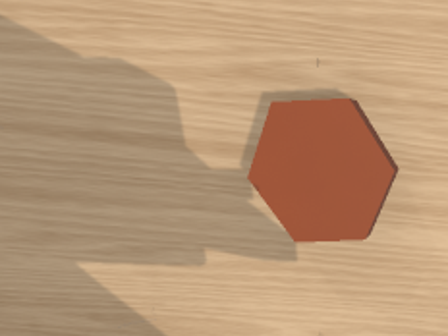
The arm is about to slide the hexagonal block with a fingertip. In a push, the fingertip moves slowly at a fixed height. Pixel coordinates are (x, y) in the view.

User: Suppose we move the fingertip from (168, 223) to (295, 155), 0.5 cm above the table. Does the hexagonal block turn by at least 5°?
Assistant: Yes
